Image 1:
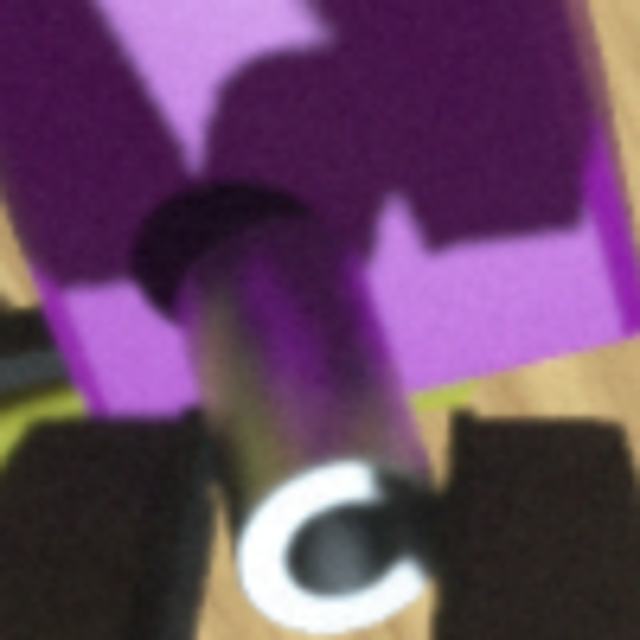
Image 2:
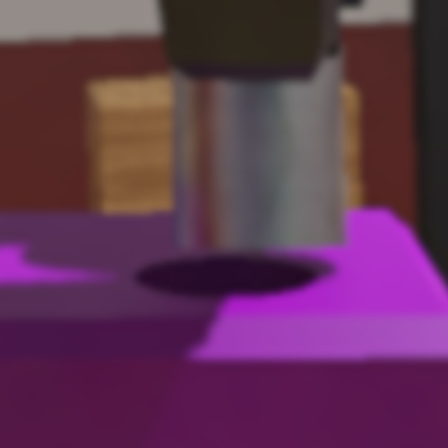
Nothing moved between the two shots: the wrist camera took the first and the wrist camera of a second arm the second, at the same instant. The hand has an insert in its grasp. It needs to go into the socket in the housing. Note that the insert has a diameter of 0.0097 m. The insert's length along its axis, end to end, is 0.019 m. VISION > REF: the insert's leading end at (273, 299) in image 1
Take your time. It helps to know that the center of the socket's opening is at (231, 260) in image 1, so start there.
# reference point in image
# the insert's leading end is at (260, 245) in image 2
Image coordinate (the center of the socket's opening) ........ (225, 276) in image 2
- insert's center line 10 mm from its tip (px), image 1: (307, 420)
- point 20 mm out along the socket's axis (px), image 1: (228, 536)
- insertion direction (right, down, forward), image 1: [-0.13, -0.48, 0.87]
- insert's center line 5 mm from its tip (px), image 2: (258, 151)
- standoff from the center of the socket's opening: 1 mm
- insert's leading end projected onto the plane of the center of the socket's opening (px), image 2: (261, 269)
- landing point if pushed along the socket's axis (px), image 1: (273, 283)
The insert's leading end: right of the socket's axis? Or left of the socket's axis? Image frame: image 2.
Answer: right
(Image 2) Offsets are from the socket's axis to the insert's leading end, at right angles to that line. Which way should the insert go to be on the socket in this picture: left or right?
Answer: left
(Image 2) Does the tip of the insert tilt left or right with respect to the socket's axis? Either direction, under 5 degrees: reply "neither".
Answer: neither
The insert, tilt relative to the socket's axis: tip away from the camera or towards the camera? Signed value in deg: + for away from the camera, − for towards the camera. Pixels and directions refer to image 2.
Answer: -9
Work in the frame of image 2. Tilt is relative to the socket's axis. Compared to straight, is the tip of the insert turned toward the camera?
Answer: Yes
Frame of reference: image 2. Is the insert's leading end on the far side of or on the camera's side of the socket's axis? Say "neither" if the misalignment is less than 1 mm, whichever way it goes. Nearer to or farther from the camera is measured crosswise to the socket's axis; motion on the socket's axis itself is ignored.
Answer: far side
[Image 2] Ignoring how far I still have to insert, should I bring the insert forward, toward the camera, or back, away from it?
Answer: I should bring it forward.
